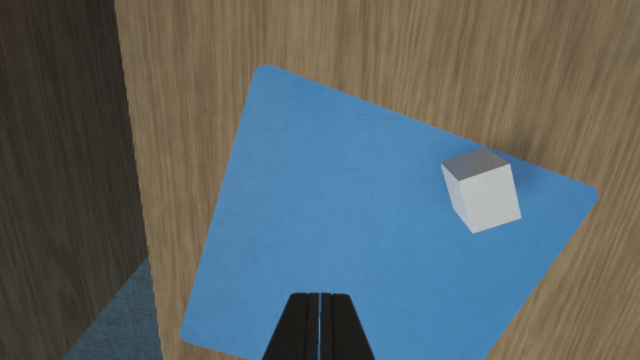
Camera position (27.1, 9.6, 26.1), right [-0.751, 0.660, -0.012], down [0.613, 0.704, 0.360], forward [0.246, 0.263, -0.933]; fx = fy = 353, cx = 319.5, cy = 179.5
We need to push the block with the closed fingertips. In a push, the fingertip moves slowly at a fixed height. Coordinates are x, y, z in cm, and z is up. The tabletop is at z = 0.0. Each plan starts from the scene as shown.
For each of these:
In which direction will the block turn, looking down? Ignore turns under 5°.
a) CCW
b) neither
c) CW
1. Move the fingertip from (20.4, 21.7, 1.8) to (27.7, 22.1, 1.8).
a
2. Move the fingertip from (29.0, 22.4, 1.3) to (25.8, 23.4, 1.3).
c
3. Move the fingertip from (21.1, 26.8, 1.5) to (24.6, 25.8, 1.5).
c
